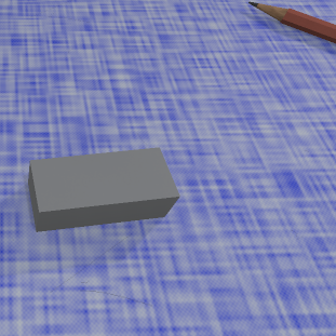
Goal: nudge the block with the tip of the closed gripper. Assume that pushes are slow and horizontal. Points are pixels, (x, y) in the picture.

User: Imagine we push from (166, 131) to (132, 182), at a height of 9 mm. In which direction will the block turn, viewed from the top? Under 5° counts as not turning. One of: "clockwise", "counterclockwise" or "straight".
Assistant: clockwise
